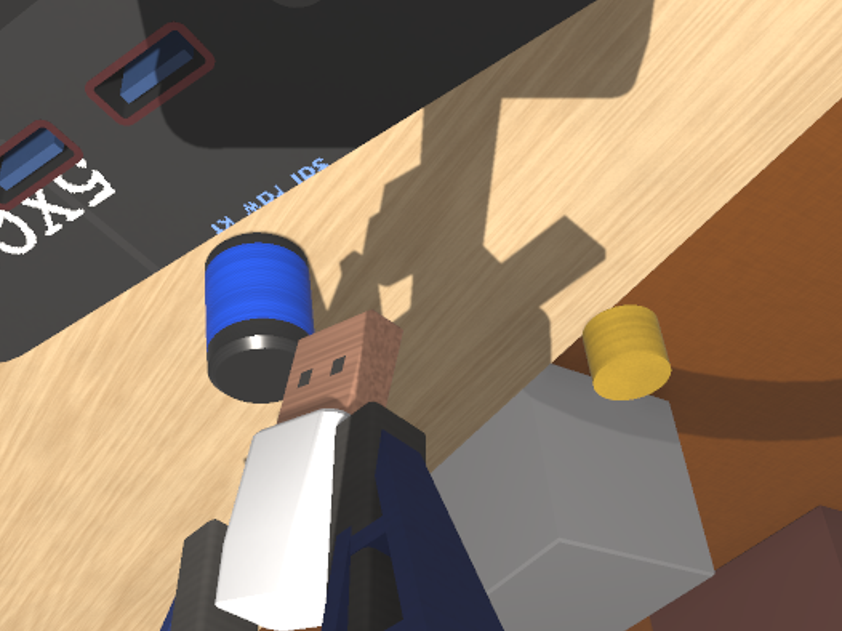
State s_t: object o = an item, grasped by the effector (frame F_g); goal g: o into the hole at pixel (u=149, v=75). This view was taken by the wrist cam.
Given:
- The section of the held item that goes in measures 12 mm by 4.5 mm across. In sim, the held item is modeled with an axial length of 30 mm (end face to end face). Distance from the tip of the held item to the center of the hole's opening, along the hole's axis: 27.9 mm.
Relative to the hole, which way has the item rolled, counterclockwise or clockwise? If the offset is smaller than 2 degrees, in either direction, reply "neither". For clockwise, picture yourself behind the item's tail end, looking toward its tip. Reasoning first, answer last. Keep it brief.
Across its tip, its midline runs from x=333, y=323 to x=366, y=343
Matched to the hole, that would run from x=336, y=322 to x=363, y=344
So it's rolled about 11° counterclockwise
So: counterclockwise
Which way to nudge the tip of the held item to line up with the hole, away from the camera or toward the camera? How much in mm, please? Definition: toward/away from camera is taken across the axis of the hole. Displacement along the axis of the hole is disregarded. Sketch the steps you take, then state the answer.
Tip at x=350, y=333, hole at x=149, y=75
Gap along the axis ≈ 27.9 mm
Pushed straight in, it lands at x=347, y=158
Its miss has a component of 62.9 px away from the camera
Scale that way ≈ 7.46 px/mm
Offset = 62.9 / 7.46 = 8.4 mm
So: 8.4 mm toward
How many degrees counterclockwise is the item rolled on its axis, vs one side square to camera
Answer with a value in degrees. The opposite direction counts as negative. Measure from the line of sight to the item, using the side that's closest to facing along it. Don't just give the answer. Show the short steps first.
Across its tip, its midline runs from x=333, y=323 to x=366, y=343
Square to the camera, that would run from x=328, y=328 to x=371, y=339
So it's rolled about 33° clockwise
So: -33
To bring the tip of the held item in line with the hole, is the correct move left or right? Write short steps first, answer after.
Tip at x=350, y=333, hole at x=149, y=75
Gap along the axis ≈ 27.9 mm
Pushed straight in, it lands at x=347, y=158
Its miss has a component of 202.5 px right
Scale that way ≈ 9.05 px/mm
Offset = 202.5 / 9.05 = 22.4 mm
So: left
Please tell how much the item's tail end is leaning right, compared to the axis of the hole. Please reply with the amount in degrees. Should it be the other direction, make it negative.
-11
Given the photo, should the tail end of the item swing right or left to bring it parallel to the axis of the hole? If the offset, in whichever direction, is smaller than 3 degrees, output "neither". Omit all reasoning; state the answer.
right
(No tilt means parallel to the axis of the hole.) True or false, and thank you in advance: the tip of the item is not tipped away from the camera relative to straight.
True
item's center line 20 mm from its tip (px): x=306, y=512
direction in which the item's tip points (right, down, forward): [0.19, -0.90, 0.39]
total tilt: 19 degrees
